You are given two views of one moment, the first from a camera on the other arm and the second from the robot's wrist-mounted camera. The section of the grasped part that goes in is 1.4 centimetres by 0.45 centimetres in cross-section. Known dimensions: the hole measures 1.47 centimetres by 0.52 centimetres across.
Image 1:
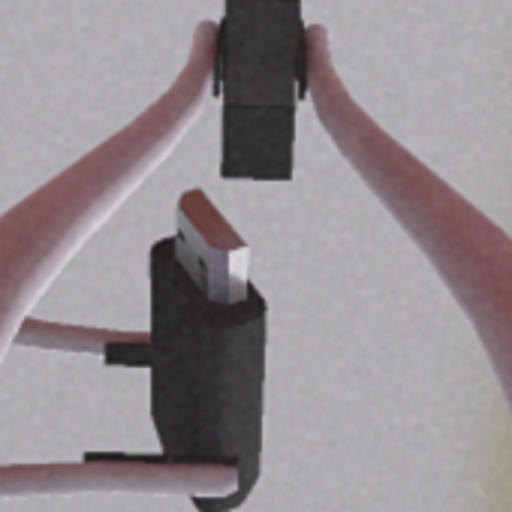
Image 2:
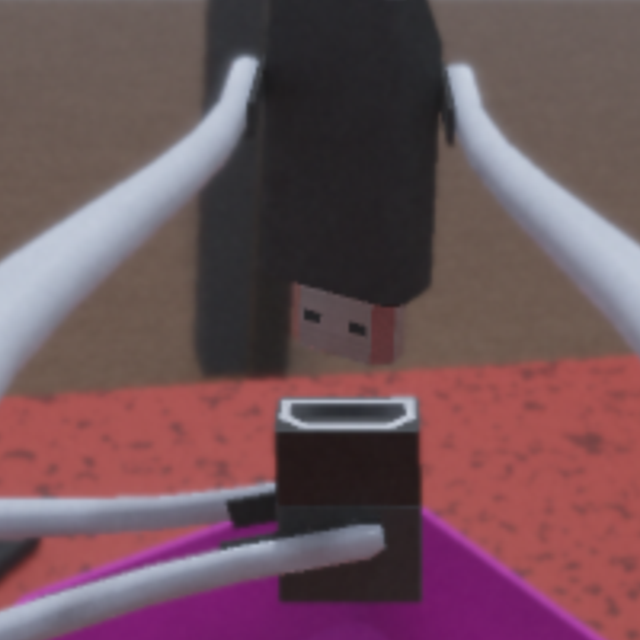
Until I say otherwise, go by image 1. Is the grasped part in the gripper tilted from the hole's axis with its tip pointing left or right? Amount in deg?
left, 0.1 degrees
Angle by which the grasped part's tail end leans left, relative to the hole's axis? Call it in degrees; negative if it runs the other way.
-0.1
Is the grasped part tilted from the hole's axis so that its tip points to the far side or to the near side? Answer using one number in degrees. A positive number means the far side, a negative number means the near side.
-2.7
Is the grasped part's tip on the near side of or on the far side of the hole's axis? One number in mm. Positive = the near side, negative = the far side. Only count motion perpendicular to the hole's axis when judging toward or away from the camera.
0.1
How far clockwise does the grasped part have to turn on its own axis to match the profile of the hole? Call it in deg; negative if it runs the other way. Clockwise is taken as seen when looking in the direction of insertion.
-29.4
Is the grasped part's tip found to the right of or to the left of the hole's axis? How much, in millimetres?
left, 6.1 mm
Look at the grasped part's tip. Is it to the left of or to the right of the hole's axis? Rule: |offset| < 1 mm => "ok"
left
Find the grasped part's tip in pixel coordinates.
(208, 218)
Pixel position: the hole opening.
(257, 140)
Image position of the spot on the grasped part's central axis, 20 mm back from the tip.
(205, 338)
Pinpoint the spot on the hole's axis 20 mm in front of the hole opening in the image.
(252, 271)
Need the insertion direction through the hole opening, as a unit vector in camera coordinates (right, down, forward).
[0.04, -0.93, -0.38]
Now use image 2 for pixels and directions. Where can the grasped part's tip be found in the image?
(343, 349)
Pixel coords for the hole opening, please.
(347, 414)
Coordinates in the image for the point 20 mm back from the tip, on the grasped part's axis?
(348, 191)
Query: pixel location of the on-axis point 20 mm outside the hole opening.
(345, 265)
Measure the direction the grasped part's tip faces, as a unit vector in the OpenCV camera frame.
[-0.03, 0.98, 0.21]
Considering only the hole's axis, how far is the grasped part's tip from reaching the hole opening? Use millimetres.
11.8 mm
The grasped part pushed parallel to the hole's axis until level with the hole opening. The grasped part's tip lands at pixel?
(345, 438)
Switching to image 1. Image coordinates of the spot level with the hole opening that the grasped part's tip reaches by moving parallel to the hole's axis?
(209, 140)
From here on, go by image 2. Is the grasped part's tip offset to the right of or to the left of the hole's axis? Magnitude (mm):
left, 0.4 mm
